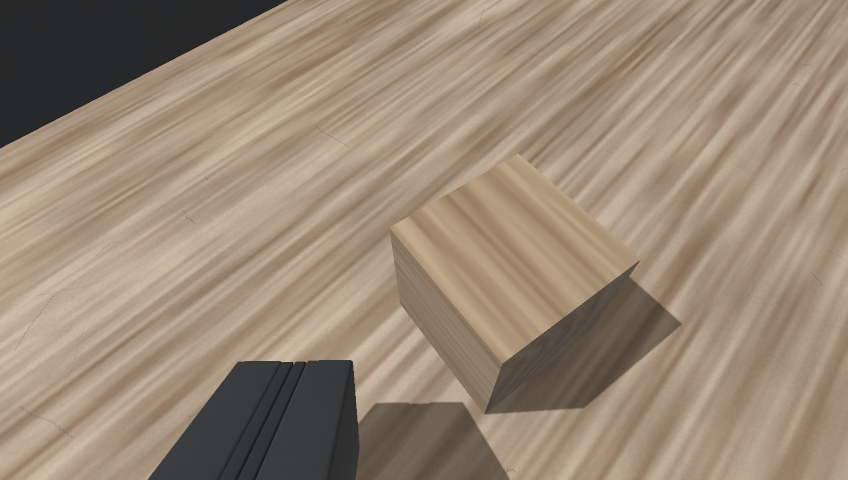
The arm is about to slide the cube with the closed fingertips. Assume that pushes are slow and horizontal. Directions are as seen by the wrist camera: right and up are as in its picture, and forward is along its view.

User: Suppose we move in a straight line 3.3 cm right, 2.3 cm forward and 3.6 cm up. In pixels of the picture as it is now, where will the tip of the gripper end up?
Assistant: [445, 242]

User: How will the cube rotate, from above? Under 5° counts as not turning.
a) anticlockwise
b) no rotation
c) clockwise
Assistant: c

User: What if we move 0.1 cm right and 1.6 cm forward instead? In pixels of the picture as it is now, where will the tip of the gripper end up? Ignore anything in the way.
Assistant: [319, 383]

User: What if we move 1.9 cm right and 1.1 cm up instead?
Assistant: [389, 355]

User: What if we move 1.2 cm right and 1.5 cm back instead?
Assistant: [341, 435]
